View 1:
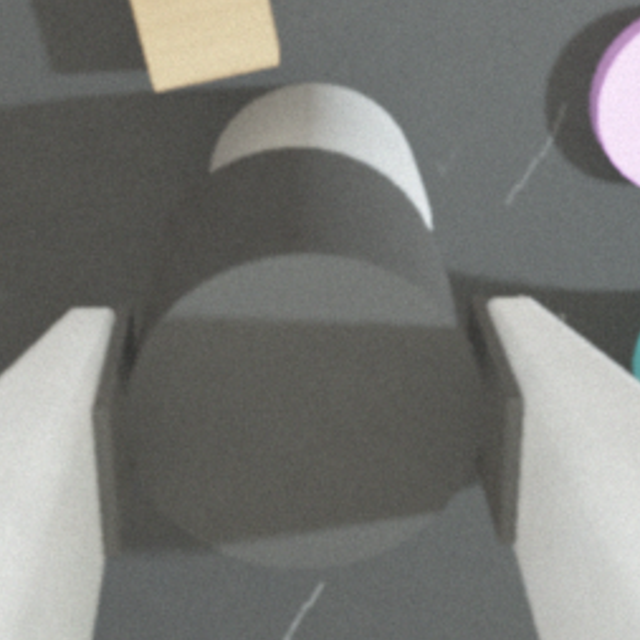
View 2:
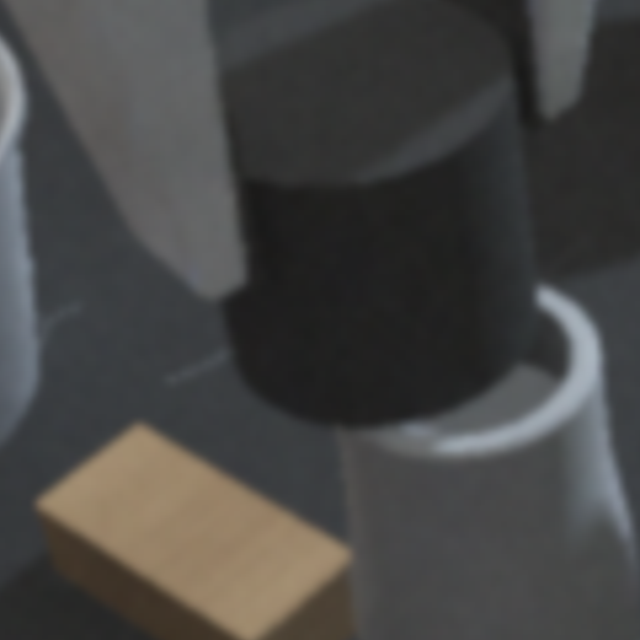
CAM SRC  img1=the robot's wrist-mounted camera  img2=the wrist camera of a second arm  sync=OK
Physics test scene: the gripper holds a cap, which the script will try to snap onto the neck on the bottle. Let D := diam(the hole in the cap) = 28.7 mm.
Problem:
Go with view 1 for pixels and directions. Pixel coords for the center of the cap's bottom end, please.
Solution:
(296, 282)
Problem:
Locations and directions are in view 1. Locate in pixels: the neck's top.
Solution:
(329, 336)
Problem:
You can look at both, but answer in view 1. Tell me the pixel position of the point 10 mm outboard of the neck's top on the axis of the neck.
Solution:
(334, 377)
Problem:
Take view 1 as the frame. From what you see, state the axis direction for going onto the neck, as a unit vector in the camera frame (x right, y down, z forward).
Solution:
[-0.03, -0.37, 0.93]
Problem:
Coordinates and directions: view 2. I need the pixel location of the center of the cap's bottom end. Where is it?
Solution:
(384, 324)
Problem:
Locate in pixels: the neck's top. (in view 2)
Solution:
(462, 360)
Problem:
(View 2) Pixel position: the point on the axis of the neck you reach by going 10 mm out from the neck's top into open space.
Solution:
(451, 284)
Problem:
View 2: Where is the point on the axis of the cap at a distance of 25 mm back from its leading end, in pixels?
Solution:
(351, 125)
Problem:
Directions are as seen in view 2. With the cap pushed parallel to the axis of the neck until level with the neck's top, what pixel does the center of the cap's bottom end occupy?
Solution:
(387, 340)
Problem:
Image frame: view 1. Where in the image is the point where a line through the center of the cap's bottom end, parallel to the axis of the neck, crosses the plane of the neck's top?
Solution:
(295, 274)
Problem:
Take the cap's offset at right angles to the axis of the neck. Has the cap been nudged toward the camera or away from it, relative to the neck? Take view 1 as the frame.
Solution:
Toward it
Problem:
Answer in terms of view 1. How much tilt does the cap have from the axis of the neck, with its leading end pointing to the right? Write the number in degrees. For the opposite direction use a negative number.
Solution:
0
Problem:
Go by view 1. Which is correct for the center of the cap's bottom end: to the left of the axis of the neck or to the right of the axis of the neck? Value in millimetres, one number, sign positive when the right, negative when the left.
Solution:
-3.2
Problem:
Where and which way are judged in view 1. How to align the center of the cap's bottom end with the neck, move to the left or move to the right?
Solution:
right
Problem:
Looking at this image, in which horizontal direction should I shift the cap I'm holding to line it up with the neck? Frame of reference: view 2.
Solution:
To the right.
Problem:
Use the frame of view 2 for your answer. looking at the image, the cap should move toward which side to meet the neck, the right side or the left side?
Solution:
the right side
